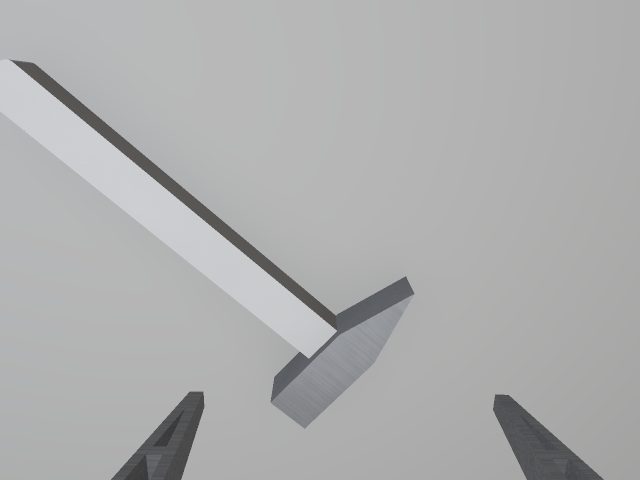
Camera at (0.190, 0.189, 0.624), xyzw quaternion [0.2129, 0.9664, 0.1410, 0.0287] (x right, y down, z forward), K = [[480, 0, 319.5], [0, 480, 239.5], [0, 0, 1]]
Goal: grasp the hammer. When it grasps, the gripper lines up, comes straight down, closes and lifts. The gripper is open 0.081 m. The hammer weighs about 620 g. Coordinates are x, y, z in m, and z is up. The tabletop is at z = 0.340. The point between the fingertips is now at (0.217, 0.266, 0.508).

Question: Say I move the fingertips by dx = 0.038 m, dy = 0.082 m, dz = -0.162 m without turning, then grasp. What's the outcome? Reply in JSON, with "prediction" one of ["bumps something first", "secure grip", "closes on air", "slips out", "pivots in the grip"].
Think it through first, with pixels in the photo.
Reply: Open fingertips: (268, 369) and (392, 371)
Their height above the table: 0.007 m
Way in: clear.
The fingers overlap it by 0.022 m from their tips.
Width at the pads: 0.040 m
Once gripped, the pads press on it about 25° from head-on.
Weight: about 620 g
Center of mass: (317, 341), 0.025 m horizontally from the middle of where it's gripped
That's more twist than the pads can resist.
Answer: {"prediction": "pivots in the grip"}

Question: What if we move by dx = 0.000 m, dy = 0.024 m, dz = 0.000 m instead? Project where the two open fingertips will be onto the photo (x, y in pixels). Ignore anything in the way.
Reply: (244, 464) and (521, 467)

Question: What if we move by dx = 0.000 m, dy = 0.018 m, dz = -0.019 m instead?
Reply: (243, 406) and (491, 409)

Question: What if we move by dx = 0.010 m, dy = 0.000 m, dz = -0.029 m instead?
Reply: (196, 358) and (434, 361)

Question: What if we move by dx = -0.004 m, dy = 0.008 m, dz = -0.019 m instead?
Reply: (239, 379) and (492, 382)

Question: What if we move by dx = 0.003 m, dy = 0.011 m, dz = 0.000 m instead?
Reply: (212, 433) and (495, 436)

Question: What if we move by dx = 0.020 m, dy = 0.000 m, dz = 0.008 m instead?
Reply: (130, 445) and (433, 448)
